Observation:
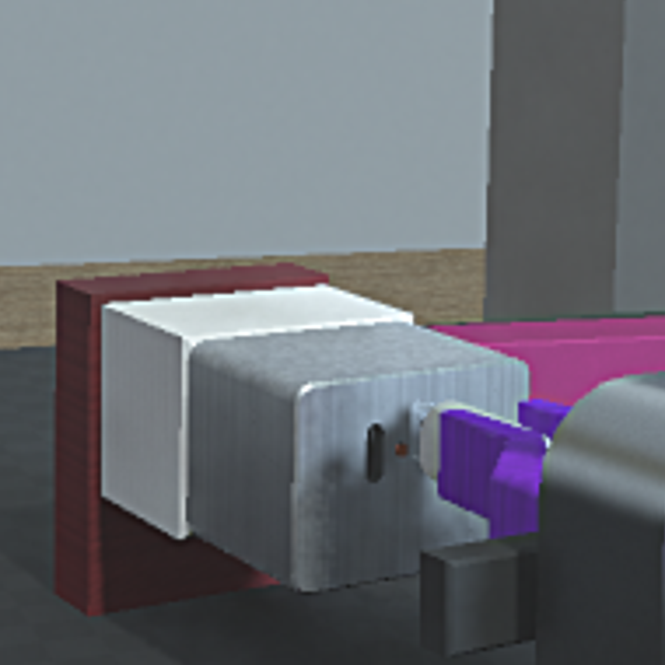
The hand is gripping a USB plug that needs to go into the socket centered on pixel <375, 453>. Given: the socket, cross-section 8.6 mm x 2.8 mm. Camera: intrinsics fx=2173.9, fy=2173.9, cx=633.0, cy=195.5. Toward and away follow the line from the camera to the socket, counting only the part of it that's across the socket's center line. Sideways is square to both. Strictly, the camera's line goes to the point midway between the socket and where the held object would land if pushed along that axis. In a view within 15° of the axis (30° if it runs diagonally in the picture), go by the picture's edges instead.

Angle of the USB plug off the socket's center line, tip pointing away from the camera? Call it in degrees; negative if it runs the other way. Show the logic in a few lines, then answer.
If it were straight, the USB plug would be seen about 35° from end-on
It's seen about 35° from end-on
Its back end leans 35 - 35 = 0°
=> 0

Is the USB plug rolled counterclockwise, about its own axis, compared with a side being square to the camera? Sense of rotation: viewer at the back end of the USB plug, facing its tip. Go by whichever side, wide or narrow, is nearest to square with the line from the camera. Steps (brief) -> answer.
Across its tip, its midline runs from (416, 458) to (418, 401)
Square to the camera, that would run from (406, 456) to (428, 402)
So it's rolled about 25° counterclockwise
=> Yes

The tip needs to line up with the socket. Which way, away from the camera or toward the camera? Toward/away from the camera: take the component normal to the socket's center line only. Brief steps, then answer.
Tip at (417, 429), socket at (375, 453)
Gap along the axis ≈ 2.5 mm
Pushed straight in, it lands at (408, 425)
Its miss has a component of 19.8 px away from the camera
Scale that way ≈ 5.89 px/mm
Offset = 19.8 / 5.89 = 3.4 mm
=> Toward
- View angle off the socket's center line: 34°
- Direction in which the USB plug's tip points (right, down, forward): [-0.61, -0.13, 0.78]
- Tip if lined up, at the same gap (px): (384, 457)
